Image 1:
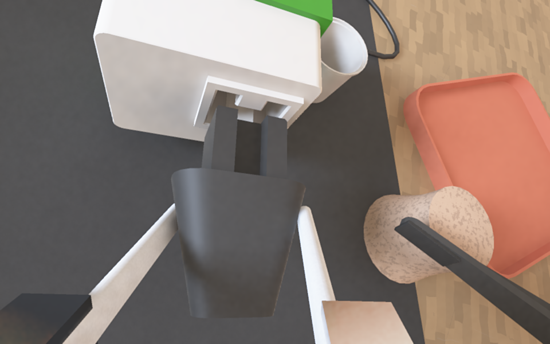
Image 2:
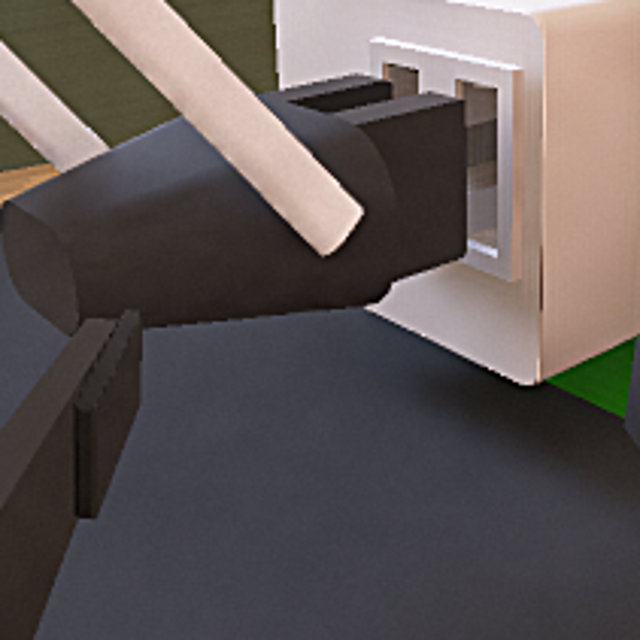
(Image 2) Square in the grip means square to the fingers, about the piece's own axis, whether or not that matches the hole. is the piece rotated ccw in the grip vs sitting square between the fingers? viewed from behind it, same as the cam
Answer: no

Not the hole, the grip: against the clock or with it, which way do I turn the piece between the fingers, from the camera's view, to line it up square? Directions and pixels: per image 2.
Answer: against
